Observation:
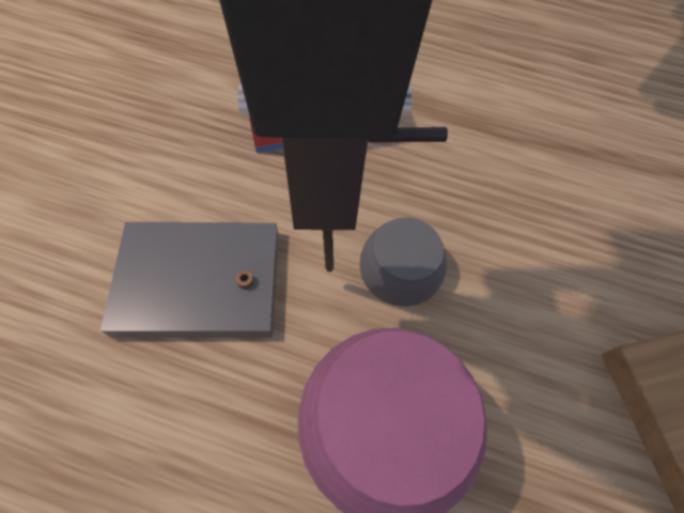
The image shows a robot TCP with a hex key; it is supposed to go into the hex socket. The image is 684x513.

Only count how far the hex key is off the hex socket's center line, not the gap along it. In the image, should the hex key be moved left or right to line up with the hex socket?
Left
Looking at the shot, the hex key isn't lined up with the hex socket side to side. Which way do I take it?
Left
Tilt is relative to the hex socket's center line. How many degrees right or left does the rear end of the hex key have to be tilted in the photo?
2.3° right.
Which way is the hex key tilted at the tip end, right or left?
Right
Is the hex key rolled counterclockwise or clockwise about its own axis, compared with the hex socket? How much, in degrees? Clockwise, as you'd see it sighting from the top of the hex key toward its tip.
Hard to tell from this view: probably between 17.0° clockwise and 14.0° counterclockwise. A closer look or another angle would help.
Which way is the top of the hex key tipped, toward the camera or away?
toward
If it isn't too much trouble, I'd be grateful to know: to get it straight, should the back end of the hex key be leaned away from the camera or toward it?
Away
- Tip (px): (329,268)
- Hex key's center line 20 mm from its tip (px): (328,247)
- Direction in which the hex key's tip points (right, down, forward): [0.00, 0.40, 0.92]
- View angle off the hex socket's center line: 25.3°
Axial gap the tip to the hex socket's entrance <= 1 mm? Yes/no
Yes
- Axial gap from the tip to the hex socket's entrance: 0.2 mm
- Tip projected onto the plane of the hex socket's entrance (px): (329,269)
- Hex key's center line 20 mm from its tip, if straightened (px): (330,244)
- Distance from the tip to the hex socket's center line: 32.6 mm
